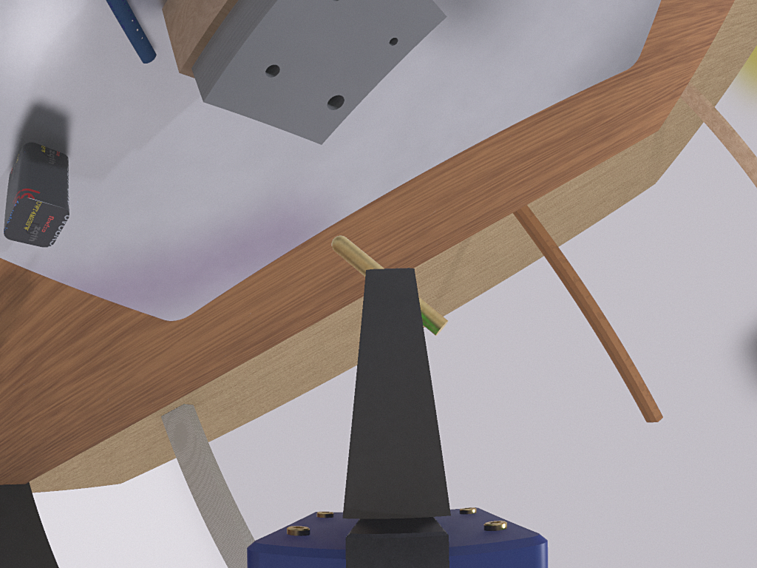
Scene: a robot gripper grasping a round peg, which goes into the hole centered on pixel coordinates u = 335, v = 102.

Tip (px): (334, 239)
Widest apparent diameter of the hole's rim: 19 px
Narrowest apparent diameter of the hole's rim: 13 px
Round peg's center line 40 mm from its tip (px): (434, 322)
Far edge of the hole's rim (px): (338, 108)
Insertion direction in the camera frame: [-0.47, -0.82, 0.33]
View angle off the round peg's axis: 65 deg
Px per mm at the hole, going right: 3.0
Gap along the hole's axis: 0.037 m
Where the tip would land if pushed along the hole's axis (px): (291, 160)
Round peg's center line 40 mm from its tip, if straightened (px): (397, 352)
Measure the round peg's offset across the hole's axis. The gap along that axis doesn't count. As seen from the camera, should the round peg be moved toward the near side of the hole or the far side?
near
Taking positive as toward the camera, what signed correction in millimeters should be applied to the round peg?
+13 mm
